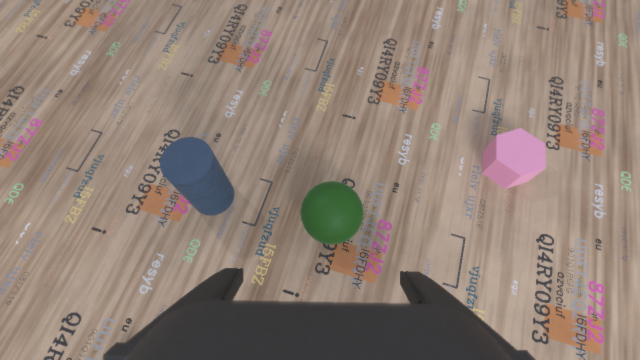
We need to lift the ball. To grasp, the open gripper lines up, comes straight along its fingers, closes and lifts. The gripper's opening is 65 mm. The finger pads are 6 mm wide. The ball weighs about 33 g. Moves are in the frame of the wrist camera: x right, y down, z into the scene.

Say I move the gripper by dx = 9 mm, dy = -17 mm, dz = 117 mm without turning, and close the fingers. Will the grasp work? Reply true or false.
true

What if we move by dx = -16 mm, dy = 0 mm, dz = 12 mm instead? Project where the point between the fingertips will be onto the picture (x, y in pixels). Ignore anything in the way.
(285, 268)

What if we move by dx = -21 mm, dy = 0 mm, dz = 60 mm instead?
(285, 248)

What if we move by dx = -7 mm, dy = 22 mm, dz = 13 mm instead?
(306, 316)

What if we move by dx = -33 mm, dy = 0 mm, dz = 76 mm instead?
(268, 243)

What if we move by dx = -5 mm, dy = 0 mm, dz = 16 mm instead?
(309, 266)

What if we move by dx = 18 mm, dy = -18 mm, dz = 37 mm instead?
(356, 221)

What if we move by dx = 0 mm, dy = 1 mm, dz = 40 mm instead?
(321, 257)

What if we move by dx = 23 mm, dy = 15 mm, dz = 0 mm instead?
(376, 311)
